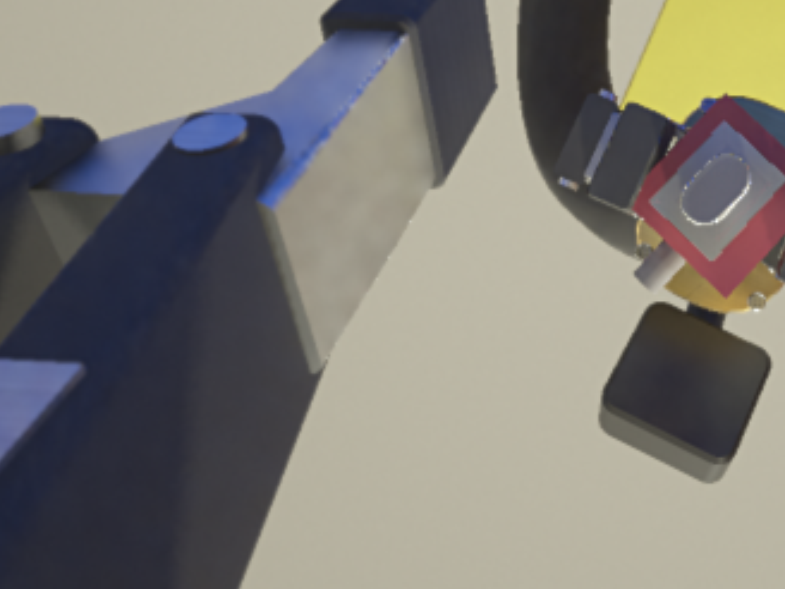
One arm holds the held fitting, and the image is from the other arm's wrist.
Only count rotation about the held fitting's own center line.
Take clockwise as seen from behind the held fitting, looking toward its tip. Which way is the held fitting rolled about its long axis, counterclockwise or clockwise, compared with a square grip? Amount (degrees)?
20° counterclockwise
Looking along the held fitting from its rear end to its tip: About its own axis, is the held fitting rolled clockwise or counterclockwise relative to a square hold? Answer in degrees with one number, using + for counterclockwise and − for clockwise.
20
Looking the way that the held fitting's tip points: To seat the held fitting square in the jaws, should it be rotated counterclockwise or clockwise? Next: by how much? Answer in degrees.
20° clockwise
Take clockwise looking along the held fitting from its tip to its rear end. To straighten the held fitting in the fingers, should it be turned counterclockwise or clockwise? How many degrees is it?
20° counterclockwise
